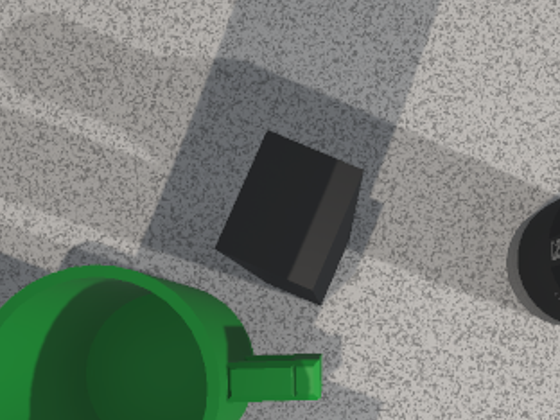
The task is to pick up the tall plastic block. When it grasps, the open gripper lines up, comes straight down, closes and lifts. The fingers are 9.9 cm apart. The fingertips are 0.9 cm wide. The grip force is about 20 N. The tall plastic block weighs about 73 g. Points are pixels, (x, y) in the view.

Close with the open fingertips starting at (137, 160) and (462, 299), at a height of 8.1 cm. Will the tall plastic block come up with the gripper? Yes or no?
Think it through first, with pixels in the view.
Way in: clear.
The fingers overlap it by 2.9 cm from their tips.
Width at the pads: 2.3 cm
Once gripped, the pads press on it head-on.
Weight: about 73 g
Center of mass: (301, 242), 0.0 cm horizontally from the middle of where it's gripped
The pads can hold that.
Answer: Yes
